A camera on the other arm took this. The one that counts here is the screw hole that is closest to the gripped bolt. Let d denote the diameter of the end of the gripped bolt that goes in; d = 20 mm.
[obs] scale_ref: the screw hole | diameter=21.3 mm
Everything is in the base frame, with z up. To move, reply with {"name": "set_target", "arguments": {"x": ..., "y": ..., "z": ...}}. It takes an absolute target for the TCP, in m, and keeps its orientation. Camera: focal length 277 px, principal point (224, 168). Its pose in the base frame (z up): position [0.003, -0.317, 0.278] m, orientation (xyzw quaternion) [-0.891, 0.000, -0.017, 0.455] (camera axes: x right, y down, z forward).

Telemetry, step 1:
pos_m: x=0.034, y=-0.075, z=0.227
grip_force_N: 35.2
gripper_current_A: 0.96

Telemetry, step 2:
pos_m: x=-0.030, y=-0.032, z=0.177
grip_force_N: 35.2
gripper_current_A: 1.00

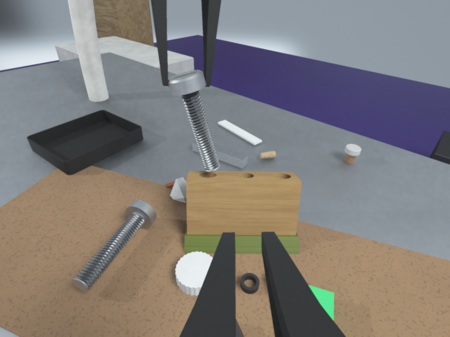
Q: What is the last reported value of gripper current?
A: 1.00 A
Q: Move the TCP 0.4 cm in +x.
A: {"name": "set_target", "arguments": {"x": -0.026, "y": -0.032, "z": 0.177}}
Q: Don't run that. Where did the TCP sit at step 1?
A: x=0.034, y=-0.075, z=0.227
